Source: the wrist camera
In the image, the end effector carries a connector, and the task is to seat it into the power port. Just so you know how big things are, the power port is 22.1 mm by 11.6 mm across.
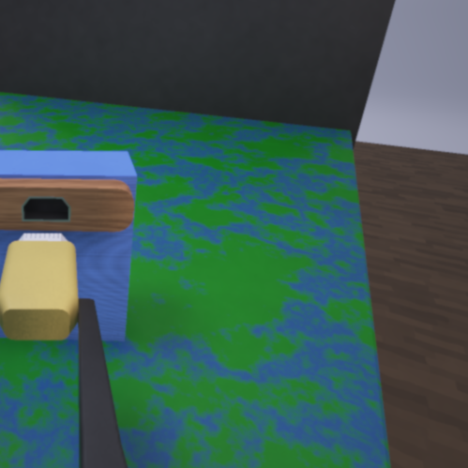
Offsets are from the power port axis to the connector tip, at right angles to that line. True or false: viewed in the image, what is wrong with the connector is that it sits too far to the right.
True
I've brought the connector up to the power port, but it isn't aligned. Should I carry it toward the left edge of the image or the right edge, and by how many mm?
The left edge, 0.9 mm
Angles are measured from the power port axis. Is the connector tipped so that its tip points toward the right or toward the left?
Its tip points toward the left.
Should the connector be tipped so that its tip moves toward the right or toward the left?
Its tip should move toward the right.
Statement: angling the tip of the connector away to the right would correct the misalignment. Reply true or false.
true
